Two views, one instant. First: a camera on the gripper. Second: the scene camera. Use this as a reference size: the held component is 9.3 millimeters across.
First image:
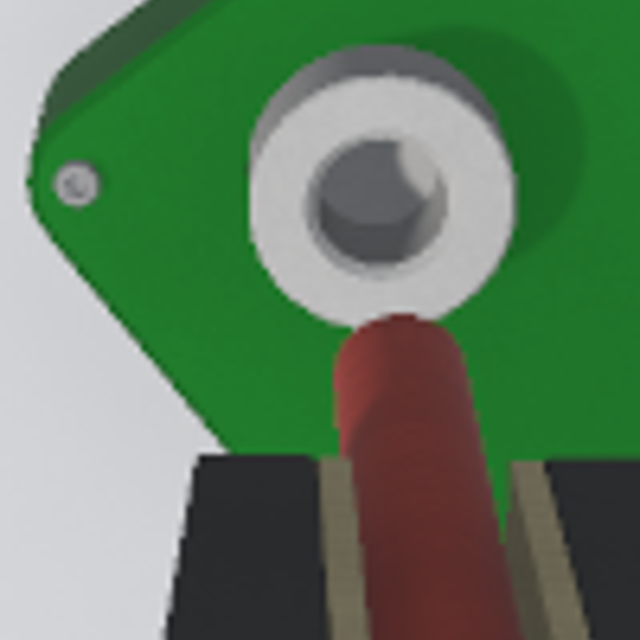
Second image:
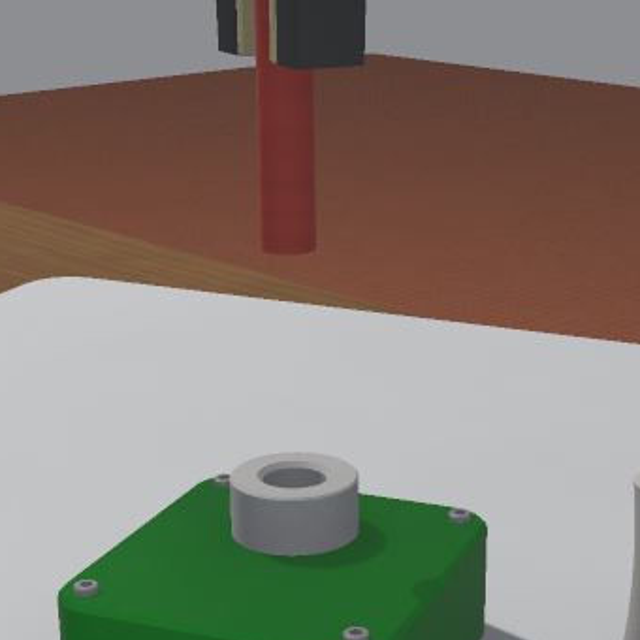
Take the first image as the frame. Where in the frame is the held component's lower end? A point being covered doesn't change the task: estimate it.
(399, 376)

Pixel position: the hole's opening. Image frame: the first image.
(382, 206)

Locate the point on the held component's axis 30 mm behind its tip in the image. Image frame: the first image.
(426, 553)

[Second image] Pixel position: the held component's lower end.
(288, 248)

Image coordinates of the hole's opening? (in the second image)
(294, 474)

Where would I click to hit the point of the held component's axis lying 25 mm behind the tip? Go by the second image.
(285, 95)

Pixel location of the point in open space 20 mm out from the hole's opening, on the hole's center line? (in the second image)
(292, 364)

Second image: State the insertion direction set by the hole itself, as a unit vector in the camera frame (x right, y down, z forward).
[-0.01, 0.94, 0.35]

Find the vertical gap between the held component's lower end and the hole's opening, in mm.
39.8 mm

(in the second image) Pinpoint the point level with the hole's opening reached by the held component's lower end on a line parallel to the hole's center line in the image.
(292, 472)

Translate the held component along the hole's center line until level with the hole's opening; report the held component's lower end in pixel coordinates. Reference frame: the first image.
(373, 205)

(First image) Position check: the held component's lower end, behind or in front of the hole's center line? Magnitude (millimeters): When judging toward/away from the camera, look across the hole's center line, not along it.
In front, 0.2 mm

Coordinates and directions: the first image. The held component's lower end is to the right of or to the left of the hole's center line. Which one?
Left
